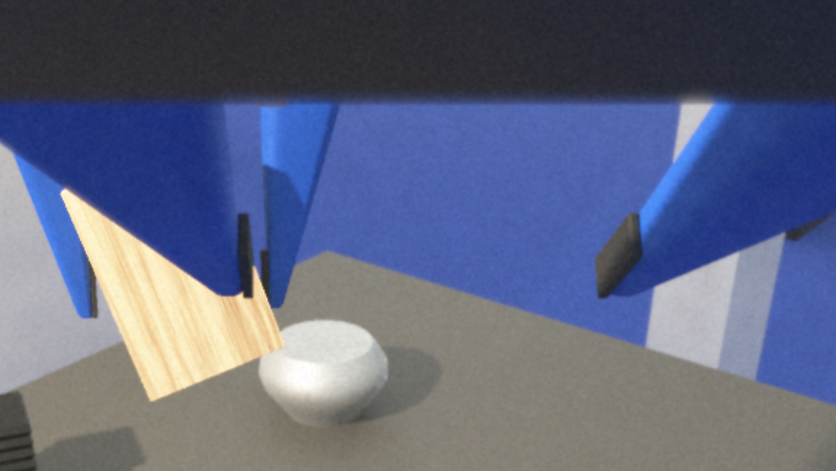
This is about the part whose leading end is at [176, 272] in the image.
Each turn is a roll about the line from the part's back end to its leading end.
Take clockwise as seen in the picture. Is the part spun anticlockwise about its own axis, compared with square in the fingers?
yes
